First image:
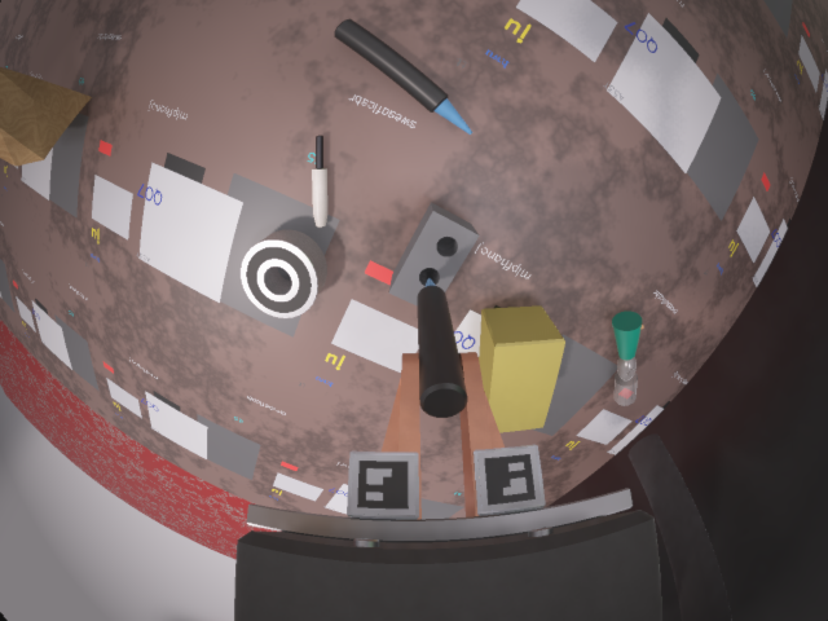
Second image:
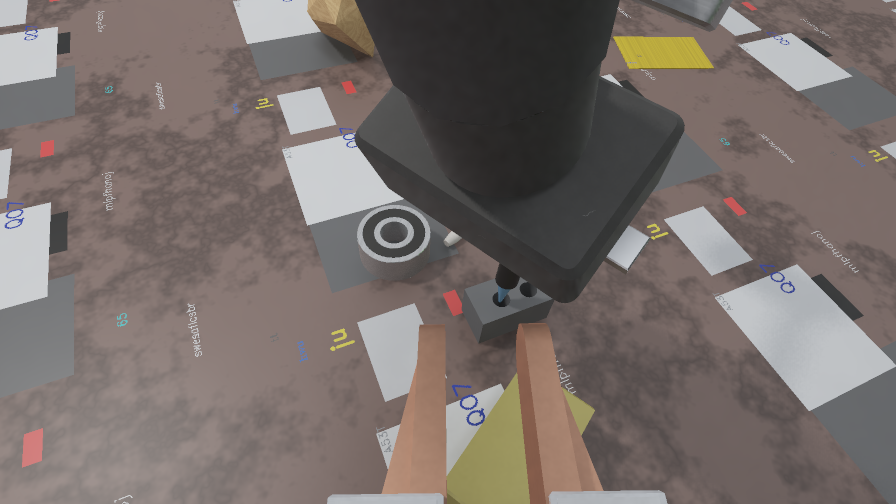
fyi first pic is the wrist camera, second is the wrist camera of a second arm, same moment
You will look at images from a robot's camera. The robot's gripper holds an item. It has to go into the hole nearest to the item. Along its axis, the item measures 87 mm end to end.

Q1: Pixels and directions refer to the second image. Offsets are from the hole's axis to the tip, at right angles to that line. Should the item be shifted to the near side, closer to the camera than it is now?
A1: No
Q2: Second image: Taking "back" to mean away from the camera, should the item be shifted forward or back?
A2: back
